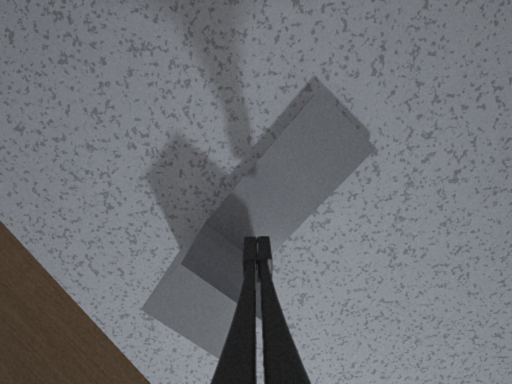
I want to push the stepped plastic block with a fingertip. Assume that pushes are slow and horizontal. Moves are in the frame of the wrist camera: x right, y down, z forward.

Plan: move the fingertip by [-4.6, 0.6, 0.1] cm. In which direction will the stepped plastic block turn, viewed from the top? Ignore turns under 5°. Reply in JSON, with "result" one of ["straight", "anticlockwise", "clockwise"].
{"result": "anticlockwise"}

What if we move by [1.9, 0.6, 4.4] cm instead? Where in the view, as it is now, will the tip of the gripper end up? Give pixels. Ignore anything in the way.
[284, 239]

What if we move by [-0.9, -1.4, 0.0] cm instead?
[239, 220]

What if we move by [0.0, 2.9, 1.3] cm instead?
[257, 293]

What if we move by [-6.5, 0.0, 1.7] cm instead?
[144, 239]

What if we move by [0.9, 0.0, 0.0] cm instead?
[275, 247]

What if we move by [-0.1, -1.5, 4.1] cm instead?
[254, 210]

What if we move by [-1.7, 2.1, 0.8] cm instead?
[225, 282]
